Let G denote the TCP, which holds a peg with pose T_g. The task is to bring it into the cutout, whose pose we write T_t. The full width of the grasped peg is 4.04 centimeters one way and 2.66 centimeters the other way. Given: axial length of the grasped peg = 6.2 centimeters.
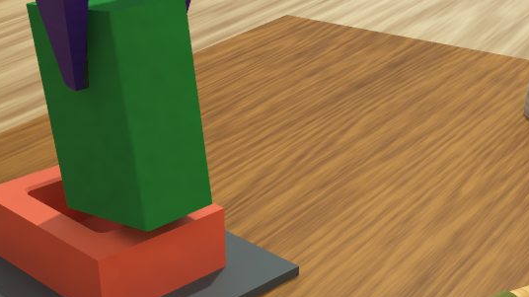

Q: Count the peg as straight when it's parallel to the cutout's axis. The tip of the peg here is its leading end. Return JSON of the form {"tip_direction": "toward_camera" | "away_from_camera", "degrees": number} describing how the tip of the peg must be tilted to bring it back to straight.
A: {"tip_direction": "away_from_camera", "degrees": 6.4}
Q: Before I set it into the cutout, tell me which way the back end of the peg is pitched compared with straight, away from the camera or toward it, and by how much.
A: Away from the camera by 6.4°
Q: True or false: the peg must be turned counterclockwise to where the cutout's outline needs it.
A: False
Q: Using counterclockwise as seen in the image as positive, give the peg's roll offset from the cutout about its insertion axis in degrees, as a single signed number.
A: 2.0
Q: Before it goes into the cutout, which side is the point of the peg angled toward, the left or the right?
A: It's angled toward the right.
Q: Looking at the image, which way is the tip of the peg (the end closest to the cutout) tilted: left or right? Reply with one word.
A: right
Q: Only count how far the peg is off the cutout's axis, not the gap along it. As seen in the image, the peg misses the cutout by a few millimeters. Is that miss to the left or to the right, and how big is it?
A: To the right, 12.4 mm
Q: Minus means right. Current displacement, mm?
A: -12.4 mm
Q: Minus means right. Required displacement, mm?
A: 12.4 mm
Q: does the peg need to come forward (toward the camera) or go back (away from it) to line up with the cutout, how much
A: back, 15.9 mm
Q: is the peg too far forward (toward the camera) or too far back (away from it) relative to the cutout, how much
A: too far forward, 15.9 mm
